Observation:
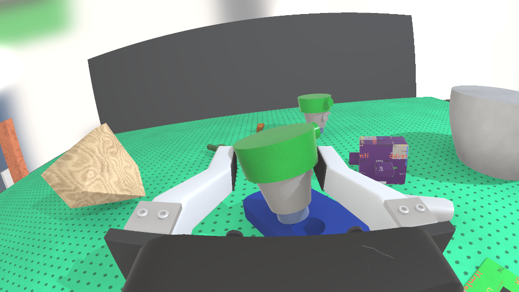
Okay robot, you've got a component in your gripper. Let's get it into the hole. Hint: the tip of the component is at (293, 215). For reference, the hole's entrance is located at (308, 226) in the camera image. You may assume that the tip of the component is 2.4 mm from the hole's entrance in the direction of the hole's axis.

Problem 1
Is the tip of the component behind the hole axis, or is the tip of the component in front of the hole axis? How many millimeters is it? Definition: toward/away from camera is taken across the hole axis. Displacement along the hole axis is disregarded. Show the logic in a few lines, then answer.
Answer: Tip at (293, 215), hole at (308, 226)
Gap along the axis ≈ 2.4 mm
Pushed straight in, it lands at (293, 218)
Its miss has a component of 9.0 px away from the viewer
Scale that way ≈ 0.98 px/mm
Offset = 9.0 / 0.98 = 9.2 mm
Answer: Behind, 9.2 mm

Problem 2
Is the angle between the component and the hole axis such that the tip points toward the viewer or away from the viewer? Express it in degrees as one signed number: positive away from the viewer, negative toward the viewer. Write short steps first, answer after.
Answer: Tip at (293, 215)
50 mm back along its center line: (273, 138)
If it were straight, that would be at (287, 138)
The difference has a component of 2.4 px away from the viewer
At about 0.56 px/mm, that's 2.4 / 0.56 = 4.3 mm
Its upper end leans asin(4.3 / 50) = 5° that way, so its tip points toward the viewer
Answer: -5
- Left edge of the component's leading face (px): (279, 218)
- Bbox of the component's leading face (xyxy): [279, 208, 308, 224]
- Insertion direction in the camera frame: [0.13, 0.93, 0.33]
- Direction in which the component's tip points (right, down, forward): [0.26, 0.94, 0.22]
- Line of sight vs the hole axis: 52 deg
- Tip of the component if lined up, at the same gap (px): (308, 223)
